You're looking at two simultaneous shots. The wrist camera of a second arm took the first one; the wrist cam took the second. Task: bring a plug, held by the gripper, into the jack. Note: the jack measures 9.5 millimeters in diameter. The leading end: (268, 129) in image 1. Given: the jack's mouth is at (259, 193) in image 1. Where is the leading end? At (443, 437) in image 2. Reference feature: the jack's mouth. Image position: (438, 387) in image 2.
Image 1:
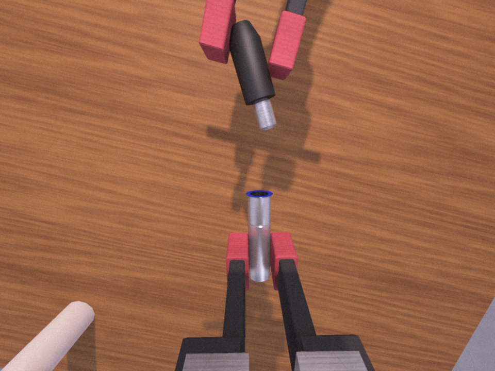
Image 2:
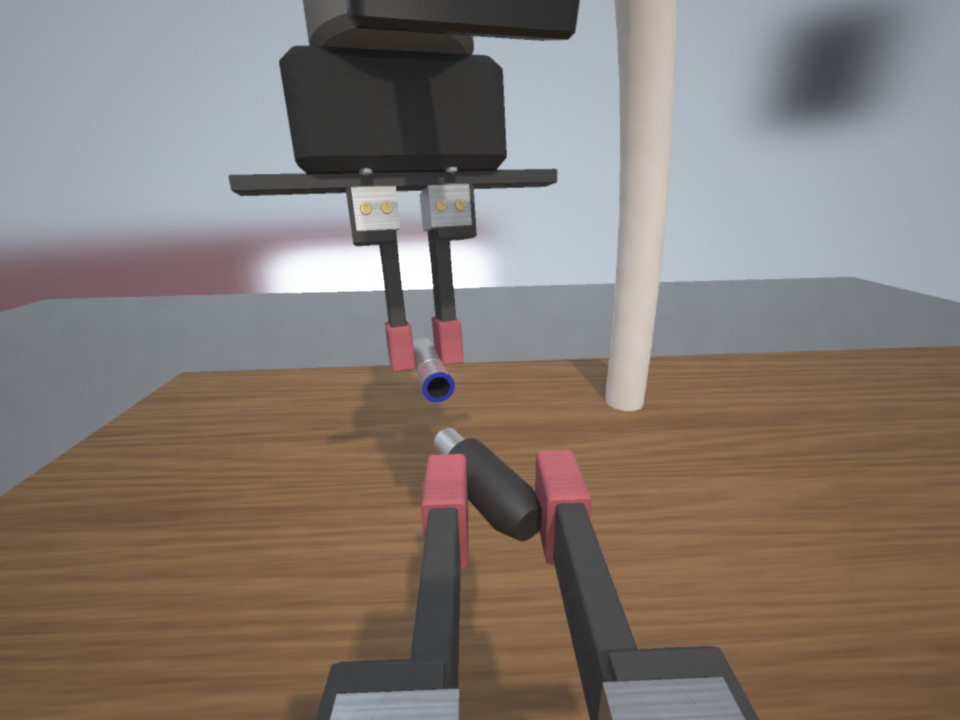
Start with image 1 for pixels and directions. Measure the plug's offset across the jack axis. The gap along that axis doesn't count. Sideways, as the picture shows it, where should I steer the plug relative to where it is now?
Further left
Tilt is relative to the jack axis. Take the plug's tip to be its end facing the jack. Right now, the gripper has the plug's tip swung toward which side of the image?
Right
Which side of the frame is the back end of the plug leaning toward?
Left
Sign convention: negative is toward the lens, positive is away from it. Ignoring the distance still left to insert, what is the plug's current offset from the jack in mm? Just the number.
3
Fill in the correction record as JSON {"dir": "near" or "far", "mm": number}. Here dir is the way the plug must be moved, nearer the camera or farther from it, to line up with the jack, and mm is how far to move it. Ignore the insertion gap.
{"dir": "near", "mm": 3}
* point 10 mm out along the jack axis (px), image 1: (259, 174)
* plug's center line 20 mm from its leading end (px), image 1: (256, 87)
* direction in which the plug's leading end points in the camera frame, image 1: [0.29, 0.93, 0.20]
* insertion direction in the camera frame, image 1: [0.01, 0.97, 0.23]
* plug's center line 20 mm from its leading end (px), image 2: (475, 469)
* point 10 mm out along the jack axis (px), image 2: (443, 398)
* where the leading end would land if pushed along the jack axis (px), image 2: (427, 395)
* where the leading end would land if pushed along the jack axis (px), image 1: (268, 191)
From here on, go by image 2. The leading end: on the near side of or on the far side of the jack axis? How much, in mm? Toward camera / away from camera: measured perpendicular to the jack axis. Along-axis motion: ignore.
2 mm to the far side
